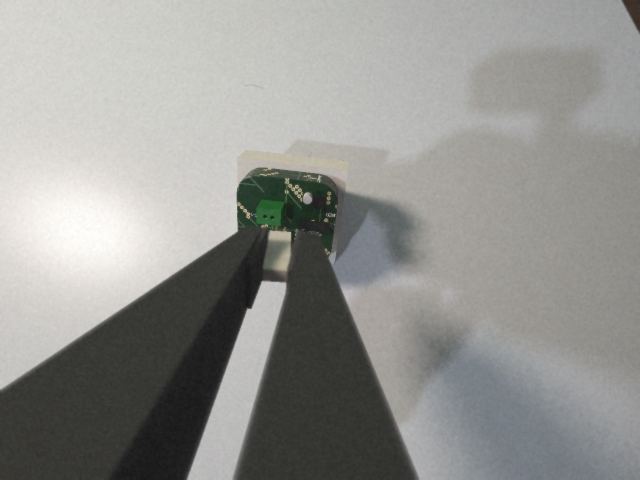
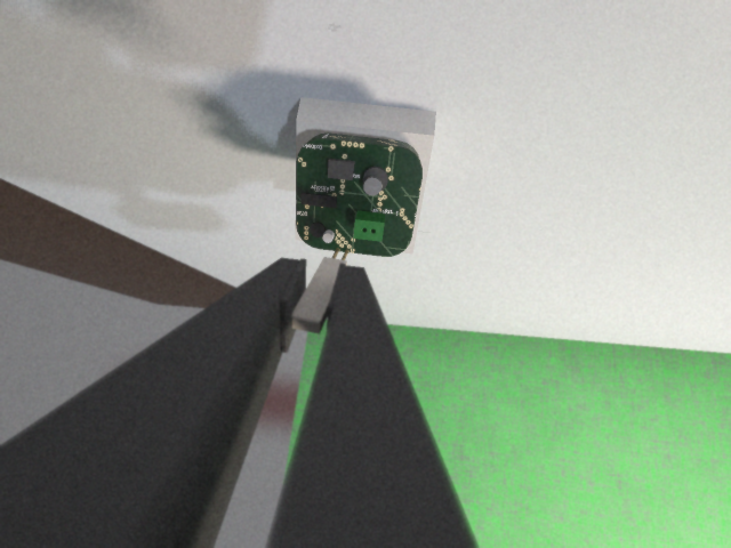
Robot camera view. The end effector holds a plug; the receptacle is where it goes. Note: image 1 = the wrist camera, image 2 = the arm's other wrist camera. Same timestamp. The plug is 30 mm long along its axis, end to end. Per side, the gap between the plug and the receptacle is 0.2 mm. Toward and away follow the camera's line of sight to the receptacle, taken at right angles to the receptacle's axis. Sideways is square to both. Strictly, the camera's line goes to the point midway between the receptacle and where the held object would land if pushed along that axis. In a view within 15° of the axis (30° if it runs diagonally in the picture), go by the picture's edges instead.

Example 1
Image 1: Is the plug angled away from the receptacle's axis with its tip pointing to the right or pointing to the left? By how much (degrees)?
5° left
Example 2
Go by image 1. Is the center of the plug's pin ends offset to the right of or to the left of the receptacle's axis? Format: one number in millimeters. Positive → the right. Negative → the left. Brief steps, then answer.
Tip at (281, 228), receptacle at (268, 217)
Gap along the axis ≈ 10.9 mm
Pushed straight in, it lands at (286, 213)
Its miss has a component of 15.3 px to the right
Scale that way ≈ 2.91 px/mm
Offset = 15.3 / 2.91 = 5.3 mm
Answer: 5.3
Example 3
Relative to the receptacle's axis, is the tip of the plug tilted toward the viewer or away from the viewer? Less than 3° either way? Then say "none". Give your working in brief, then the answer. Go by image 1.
If it were straight, the plug would be seen about 29° from end-on
It's seen about 21° from end-on
Its tail end leans 29 - 21 = 8° toward the viewer, so its tip points away from the viewer
Answer: Away
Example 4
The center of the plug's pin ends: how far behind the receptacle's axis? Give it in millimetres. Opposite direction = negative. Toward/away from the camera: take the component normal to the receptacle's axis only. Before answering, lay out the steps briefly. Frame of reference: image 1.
Image 1: tip at (281, 228), receptacle at (268, 217)
Image 2: tip at (342, 250), receptacle at (368, 230)
Let g be the gap along the axis, d the offset away from image 1's camera, and s the offset to the right in image 1
s ≈ 5.3 mm
In image 1 it looks 1.3 mm out along the axis: 0.47 g + 0.88 d - 0.04 s = 1.3
In image 2 it looks 6.3 mm out along the axis: 0.38 g - 0.88 d - 0.27 s = 6.3
Solving: g = 10.9 mm, d = -4.1 mm
Answer: -4.1
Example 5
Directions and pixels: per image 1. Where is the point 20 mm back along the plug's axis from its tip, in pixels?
(278, 256)
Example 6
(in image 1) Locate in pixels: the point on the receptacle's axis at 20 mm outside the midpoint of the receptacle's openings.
(254, 245)
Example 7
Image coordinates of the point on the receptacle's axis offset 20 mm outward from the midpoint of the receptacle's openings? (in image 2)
(364, 261)
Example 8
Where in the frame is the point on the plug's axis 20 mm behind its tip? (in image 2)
(320, 295)
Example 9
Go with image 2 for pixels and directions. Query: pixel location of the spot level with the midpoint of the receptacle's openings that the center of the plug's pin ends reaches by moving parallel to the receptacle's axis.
(347, 234)
